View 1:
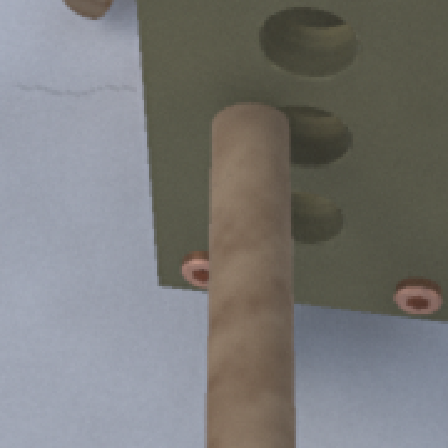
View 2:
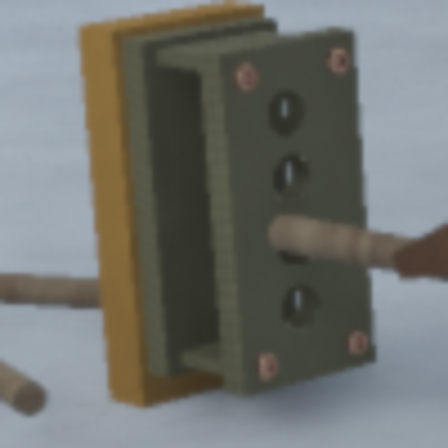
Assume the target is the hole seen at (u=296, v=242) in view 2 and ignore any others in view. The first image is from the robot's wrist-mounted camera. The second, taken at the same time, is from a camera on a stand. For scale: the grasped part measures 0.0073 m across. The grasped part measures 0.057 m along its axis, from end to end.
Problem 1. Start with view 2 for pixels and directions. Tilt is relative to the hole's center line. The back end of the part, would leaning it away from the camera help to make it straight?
No
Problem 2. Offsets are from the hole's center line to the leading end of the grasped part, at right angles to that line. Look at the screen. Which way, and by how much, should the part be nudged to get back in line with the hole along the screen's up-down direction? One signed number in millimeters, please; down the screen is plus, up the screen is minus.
+1.4 mm
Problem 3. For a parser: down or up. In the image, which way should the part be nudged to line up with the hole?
down
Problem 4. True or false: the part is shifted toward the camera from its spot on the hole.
True
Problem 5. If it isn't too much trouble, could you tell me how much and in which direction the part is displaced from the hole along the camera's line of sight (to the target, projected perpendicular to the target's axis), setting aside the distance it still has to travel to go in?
5.7 mm toward the camera
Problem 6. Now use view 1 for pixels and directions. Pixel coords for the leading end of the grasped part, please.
[250, 126]
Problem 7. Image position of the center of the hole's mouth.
[304, 138]
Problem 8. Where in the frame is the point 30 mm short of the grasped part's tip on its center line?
[250, 422]
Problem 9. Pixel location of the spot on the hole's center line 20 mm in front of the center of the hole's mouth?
[276, 315]
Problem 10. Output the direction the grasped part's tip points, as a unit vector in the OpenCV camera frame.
[0.00, -0.75, 0.66]
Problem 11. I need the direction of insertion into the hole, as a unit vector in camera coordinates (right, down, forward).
[0.14, -0.72, 0.68]
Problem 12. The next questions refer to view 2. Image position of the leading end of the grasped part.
[281, 232]
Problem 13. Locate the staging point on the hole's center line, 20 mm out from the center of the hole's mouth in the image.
[360, 255]
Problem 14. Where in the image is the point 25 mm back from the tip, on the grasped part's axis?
[376, 250]
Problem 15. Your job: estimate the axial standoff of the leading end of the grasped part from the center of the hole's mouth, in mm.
1.9 mm
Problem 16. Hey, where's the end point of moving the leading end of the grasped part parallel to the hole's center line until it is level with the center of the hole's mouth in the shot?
[275, 231]
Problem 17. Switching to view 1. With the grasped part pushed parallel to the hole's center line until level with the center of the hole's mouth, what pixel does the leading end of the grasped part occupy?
[253, 111]
